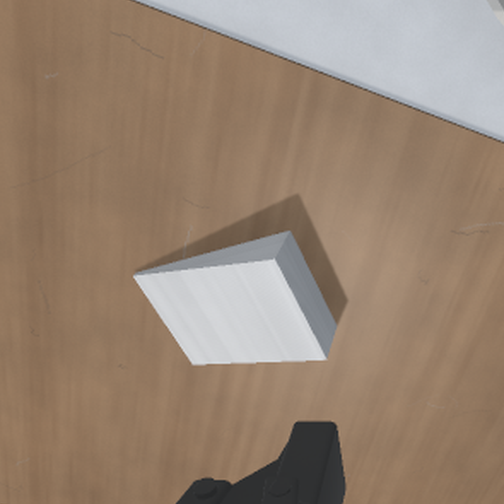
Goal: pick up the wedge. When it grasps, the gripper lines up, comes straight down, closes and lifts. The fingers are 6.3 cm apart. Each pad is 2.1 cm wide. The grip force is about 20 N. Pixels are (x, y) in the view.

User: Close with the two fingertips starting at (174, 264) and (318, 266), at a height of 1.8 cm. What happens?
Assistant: It slips out of the fingers as they lift.
